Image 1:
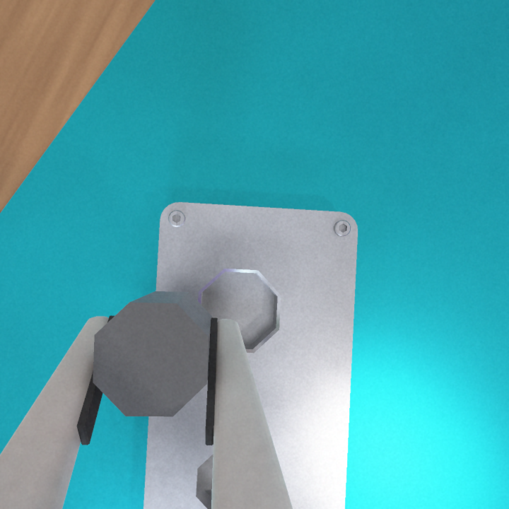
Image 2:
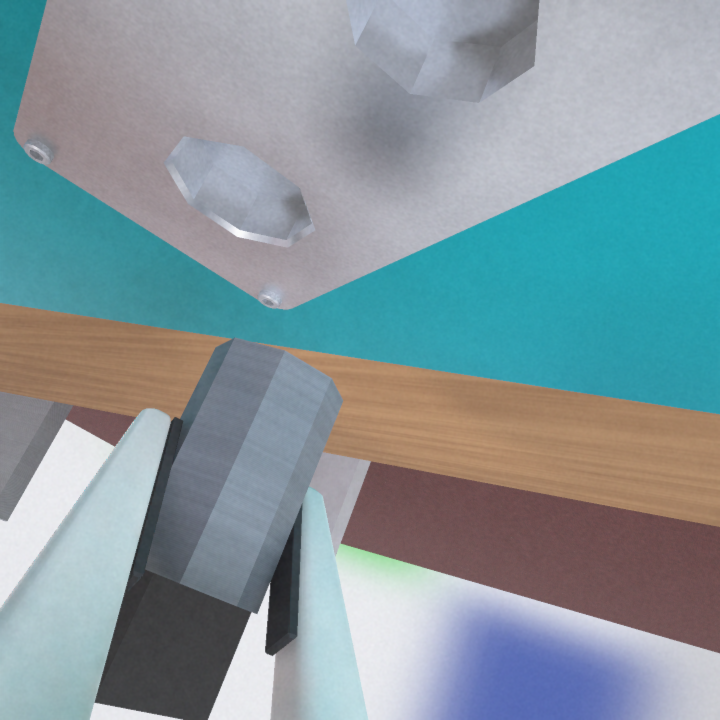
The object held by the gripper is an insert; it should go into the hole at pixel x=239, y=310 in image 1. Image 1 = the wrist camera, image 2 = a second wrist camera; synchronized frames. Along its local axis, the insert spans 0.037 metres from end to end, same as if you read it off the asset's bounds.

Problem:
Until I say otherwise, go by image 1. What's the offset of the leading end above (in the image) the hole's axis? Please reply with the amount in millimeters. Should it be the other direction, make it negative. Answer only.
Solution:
-3.0

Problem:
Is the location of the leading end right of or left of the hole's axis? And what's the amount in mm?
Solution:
19.4 mm left
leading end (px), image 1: [170, 332]
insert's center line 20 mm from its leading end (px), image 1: [161, 344]
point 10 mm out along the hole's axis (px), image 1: [240, 314]
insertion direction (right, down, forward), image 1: [-0.07, 0.02, 1.00]
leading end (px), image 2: [279, 374]
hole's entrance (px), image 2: [240, 196]
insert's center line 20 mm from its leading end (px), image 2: [231, 482]
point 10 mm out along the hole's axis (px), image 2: [216, 241]
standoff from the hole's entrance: 26.5 mm
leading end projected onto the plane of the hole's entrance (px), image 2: [335, 250]
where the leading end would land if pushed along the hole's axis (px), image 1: [179, 320]

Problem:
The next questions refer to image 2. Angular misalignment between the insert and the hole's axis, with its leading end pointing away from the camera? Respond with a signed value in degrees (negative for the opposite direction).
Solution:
0

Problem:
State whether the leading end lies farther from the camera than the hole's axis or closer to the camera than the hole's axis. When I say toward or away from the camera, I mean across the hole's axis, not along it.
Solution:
farther

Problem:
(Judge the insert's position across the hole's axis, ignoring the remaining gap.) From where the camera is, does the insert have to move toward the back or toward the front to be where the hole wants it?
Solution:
front

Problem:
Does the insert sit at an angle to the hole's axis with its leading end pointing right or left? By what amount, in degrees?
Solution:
0 deg
